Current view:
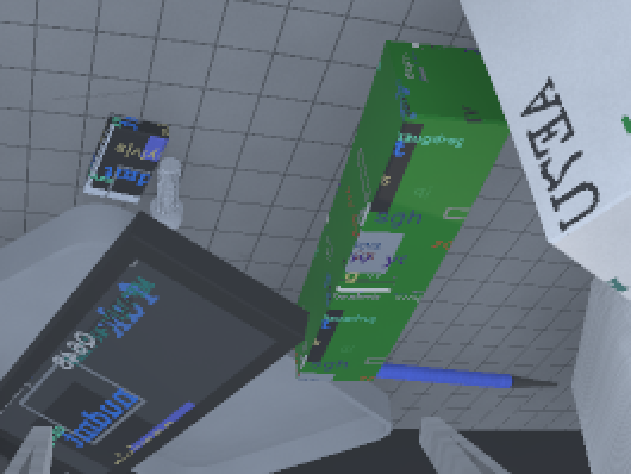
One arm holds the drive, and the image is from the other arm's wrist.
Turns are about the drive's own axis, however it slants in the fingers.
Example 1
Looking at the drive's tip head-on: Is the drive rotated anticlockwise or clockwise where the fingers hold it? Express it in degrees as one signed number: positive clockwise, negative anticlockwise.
17.1
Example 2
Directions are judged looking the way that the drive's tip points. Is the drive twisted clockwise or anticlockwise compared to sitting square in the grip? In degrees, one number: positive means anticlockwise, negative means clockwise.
17.1
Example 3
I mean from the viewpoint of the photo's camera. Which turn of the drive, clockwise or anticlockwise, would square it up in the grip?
anticlockwise
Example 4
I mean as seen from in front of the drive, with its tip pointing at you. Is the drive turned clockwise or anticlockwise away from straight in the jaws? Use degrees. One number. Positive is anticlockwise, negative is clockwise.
-17.1
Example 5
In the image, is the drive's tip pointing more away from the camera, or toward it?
toward
